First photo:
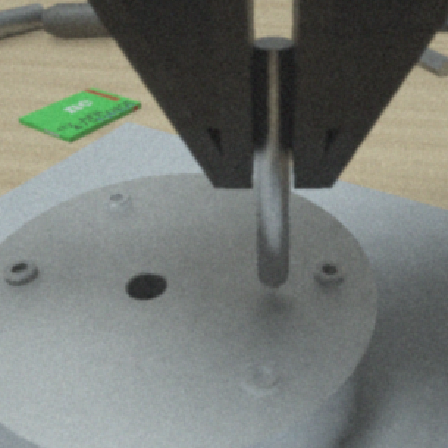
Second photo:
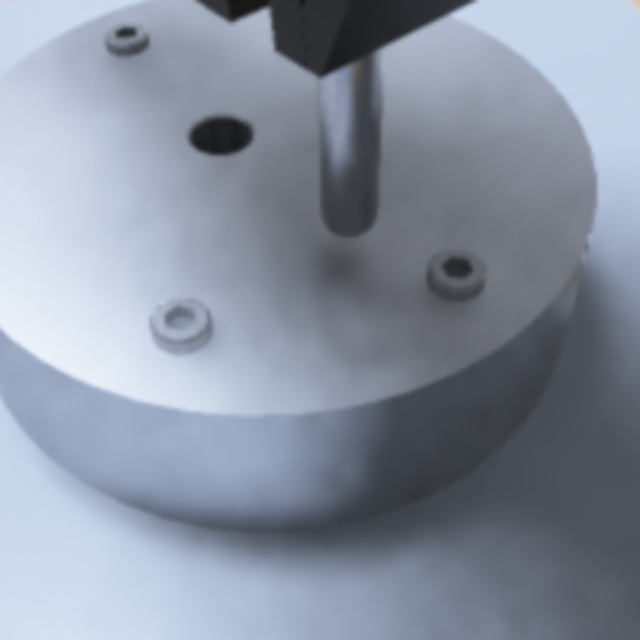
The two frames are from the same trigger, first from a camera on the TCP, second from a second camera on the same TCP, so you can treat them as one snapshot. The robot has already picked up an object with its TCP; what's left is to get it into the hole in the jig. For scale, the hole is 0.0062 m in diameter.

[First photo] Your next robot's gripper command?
Shift the object 19 mm to the left and 4 mm further from the camera. Then push it straight in.
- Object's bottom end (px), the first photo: (273, 283)
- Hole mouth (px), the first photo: (146, 285)
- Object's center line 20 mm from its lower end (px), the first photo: (273, 171)
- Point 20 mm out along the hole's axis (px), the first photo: (131, 175)
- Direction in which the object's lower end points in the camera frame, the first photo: [0.00, 0.82, 0.57]
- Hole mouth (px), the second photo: (221, 134)
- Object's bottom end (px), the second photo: (349, 230)
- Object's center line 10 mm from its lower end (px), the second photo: (350, 136)
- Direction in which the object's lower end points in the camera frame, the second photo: [0.00, 0.82, 0.57]
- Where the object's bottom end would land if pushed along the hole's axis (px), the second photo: (348, 246)
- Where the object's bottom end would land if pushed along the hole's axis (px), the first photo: (272, 292)
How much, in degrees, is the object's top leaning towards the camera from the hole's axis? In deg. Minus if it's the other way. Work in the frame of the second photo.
-1
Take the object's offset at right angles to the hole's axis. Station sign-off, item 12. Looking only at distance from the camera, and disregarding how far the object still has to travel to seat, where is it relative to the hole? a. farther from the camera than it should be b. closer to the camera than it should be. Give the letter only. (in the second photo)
b
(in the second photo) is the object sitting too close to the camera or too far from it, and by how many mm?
too close to the camera, 16 mm
